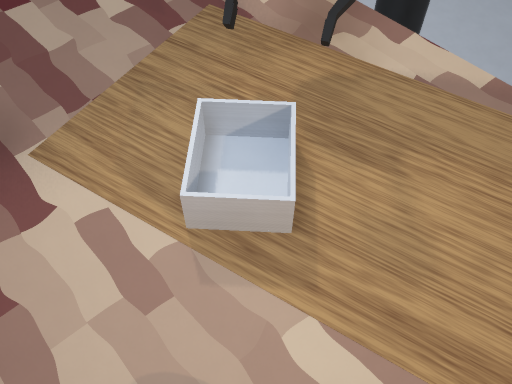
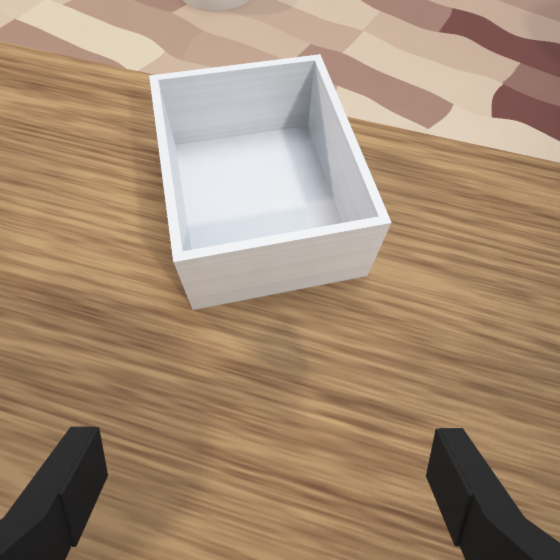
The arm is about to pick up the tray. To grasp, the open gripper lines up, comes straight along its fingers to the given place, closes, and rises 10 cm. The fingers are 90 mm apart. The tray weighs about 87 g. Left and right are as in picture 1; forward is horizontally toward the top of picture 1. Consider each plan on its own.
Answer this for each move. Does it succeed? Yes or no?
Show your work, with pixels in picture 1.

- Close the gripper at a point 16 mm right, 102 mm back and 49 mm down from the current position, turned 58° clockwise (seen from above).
Open fingertips: (279, 114) and (309, 183)
Their height above the table: 14 mm
Way in: clear.
The fingers overlap it by 17 mm from their tips.
They meet a corner or a slope.
That's too steep for friction to hold.
Answer: No

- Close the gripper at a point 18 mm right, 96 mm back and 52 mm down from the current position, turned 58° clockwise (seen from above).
Open fingertips: (280, 111) and (311, 179)
Their height above the table: 11 mm
Way in: clear.
The fingers overlap it by 12 mm from their tips.
They meet a corner or a slope.
That's too steep for friction to hold.
Answer: No

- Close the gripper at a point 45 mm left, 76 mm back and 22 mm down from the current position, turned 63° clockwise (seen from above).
Open fingertips: (220, 74) and (235, 141)
Their height above the table: 41 mm
Way in: clear.
The fingers overlap it by 18 mm from their tips.
Width at the pads: 9 mm
Once gripped, the pads press on it head-on.
Weight: about 87 g
Center of mass: (242, 167)
The pads can hold that.
Answer: Yes
